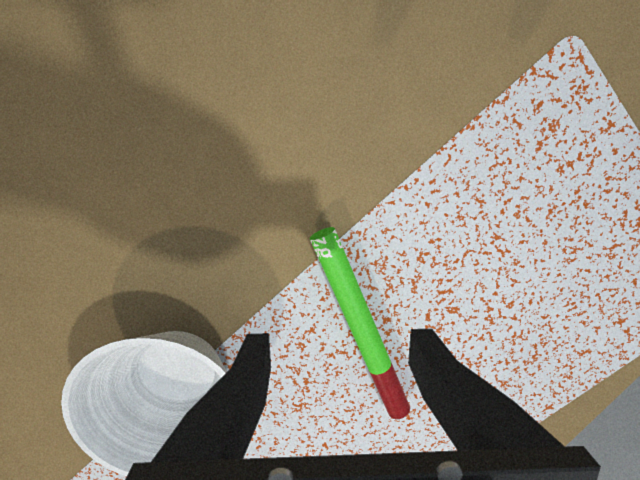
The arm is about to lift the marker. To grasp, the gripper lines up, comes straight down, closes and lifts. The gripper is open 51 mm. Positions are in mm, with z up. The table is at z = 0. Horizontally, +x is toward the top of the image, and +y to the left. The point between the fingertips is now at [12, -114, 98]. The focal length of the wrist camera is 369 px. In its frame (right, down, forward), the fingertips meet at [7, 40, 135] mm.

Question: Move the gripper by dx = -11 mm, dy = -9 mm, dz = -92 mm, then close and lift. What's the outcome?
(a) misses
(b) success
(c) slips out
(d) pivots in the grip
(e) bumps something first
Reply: b

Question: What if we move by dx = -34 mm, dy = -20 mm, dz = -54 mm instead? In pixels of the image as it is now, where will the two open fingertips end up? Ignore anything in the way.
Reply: [320, 344] and [415, 341]

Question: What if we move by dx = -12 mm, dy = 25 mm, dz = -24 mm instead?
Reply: [219, 343] and [337, 339]
